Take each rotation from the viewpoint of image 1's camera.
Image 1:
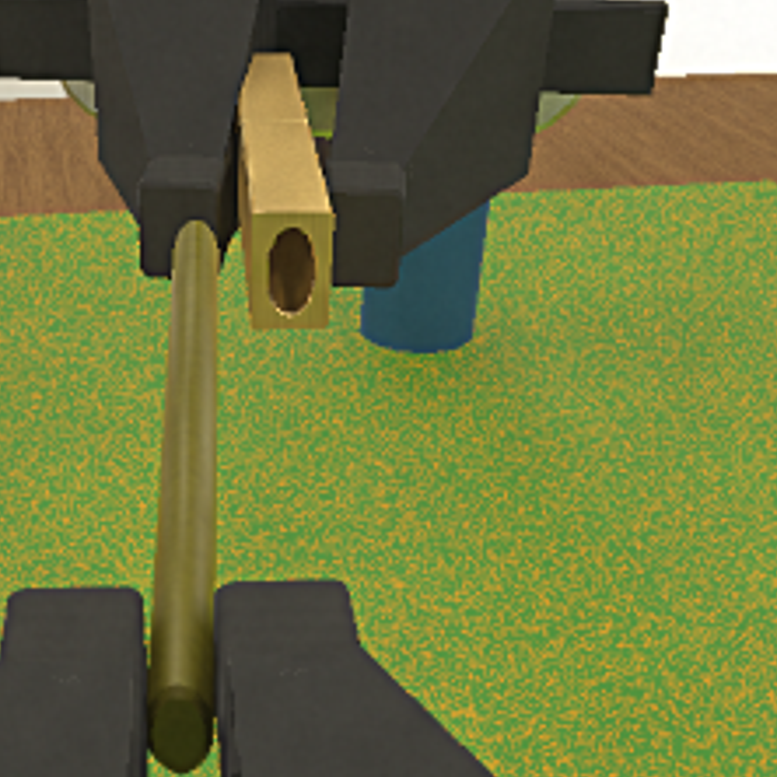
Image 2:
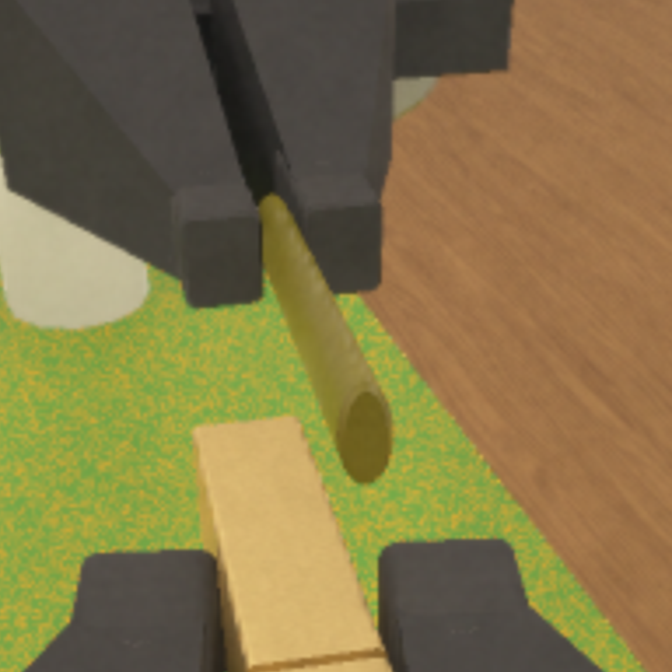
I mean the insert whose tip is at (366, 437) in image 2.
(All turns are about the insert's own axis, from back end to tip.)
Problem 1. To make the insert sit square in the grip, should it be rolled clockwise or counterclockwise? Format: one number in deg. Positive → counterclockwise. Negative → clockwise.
0
